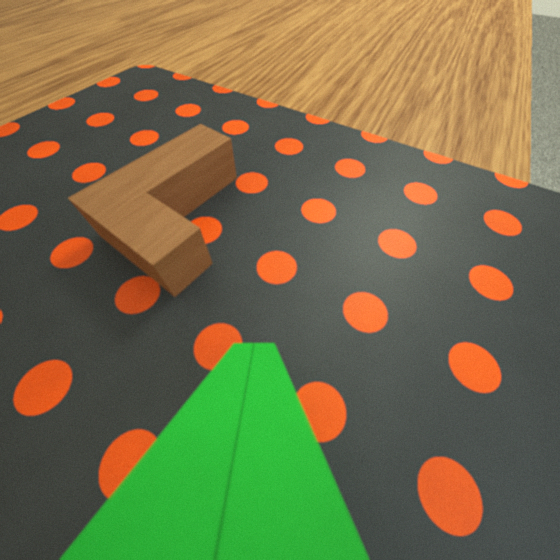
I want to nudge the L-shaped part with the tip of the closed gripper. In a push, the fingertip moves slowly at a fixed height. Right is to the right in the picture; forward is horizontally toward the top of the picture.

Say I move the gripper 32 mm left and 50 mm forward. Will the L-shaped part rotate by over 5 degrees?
No.
